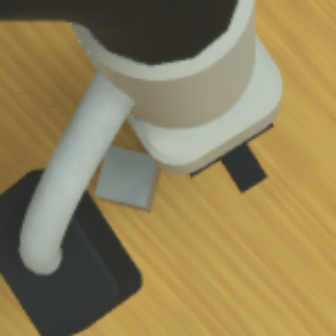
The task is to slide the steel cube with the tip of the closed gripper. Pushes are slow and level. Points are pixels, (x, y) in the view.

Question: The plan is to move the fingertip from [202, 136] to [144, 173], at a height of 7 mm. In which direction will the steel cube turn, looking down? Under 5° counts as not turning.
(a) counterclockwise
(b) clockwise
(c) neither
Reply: c
